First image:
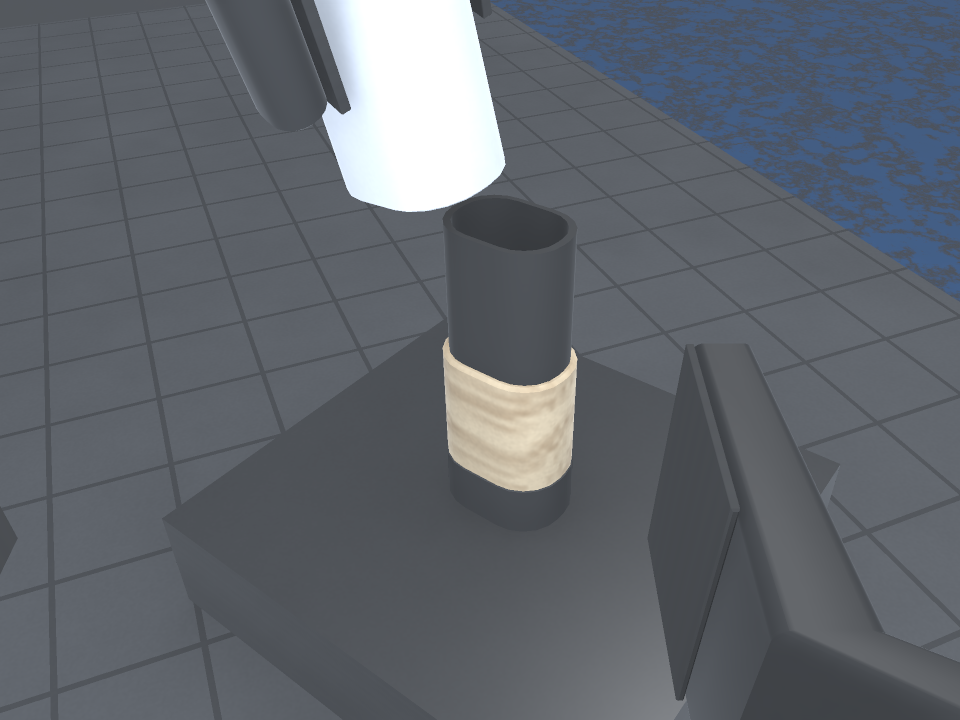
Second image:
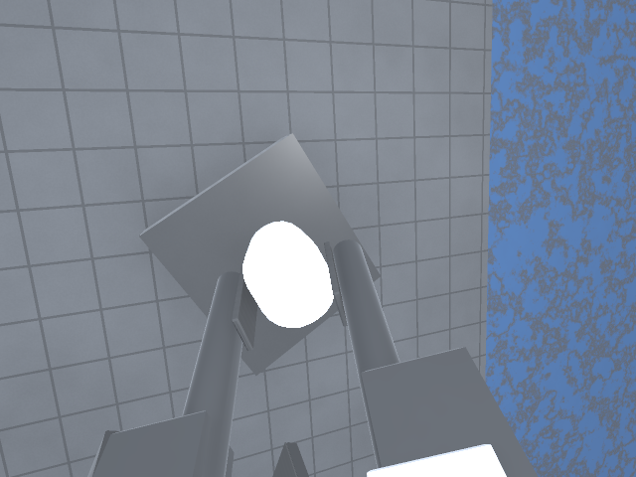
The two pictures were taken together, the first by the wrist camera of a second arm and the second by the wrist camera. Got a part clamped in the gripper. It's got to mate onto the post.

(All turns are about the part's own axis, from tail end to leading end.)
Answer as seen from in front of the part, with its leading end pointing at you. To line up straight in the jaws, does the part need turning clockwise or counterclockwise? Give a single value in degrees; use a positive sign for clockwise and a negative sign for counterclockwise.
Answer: -13
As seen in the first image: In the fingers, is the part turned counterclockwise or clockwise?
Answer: Counterclockwise
